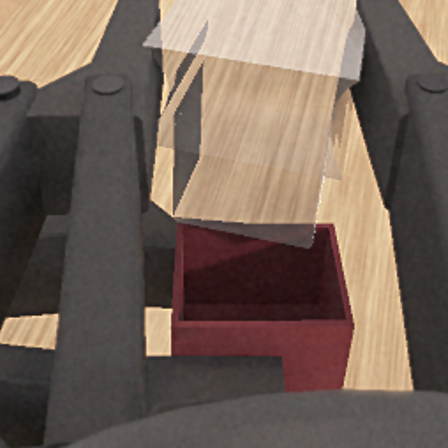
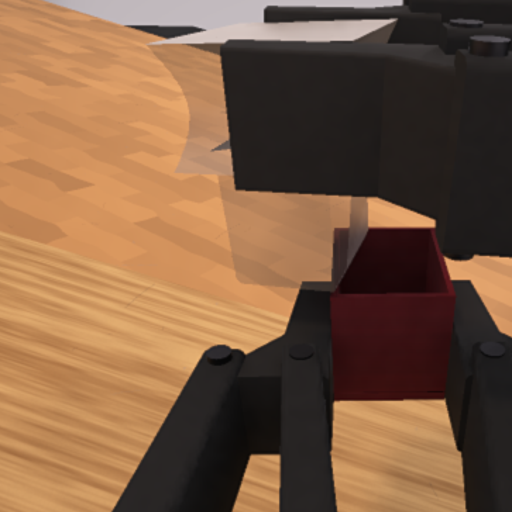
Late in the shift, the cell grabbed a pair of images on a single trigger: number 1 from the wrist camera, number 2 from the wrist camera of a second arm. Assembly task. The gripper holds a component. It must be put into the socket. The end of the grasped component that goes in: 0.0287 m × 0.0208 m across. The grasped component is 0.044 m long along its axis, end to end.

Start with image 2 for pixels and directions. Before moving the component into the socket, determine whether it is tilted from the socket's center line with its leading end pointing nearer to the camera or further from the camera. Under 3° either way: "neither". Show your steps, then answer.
Leading end at (308, 257)
30 mm back along its center line: (294, 115)
If it were straight, that would be at (299, 116)
The difference has a component of 1.0 px further from the camera
At about 1.37 px/mm, that's 1.0 / 1.37 = 0.7 mm
Its tail end leans asin(0.7 / 30) = 1° that way, so its leading end points nearer to the camera
Answer: neither
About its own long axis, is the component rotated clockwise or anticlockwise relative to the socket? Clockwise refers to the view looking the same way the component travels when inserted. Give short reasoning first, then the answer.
Across its leading end, its midline runs from (266, 254) to (351, 260)
Matched to the socket, that would run from (263, 259) to (352, 255)
So it's rolled about 15° clockwise
Answer: clockwise
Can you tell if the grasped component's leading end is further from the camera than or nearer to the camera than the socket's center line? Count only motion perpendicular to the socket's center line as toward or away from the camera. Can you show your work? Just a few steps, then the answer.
Image 2: leading end at (308, 257), socket at (388, 258)
Image 1: leading end at (251, 202), socket at (259, 270)
Let g be the gap along the axis, d the offset away from image 2's camera, and s the offset to the right in image 2
s ≈ -17.7 mm
In image 2 it looks -0.3 mm out along the axis: 0.89 g + 0.46 d + 0.04 s = -0.3
In image 1 it looks -2.8 mm across the axis (right is positive): 0.99 d + 0.12 s = -2.8
Solving: g = 0.8 mm, d = -0.7 mm
Answer: nearer
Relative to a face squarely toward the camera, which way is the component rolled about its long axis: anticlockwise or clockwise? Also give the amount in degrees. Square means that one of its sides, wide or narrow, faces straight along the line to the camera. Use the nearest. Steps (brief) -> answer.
Across its leading end, its midline runs from (266, 254) to (351, 260)
Square to the camera, that would run from (263, 261) to (352, 253)
So it's rolled about 21° clockwise
Answer: clockwise, 21°
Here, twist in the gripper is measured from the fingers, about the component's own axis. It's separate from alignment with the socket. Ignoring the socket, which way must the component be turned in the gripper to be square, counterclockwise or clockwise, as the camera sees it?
It must be turned counterclockwise in the gripper.
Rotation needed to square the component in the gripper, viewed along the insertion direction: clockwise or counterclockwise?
Counterclockwise
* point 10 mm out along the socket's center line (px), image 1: (261, 233)
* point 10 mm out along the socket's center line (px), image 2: (389, 216)
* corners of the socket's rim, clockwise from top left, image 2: (339, 229), (430, 229), (448, 293), (336, 294)
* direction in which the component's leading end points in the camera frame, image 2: [0.04, 0.84, 0.55]
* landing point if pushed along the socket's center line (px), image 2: (308, 260)
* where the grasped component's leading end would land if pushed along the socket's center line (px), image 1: (251, 205)
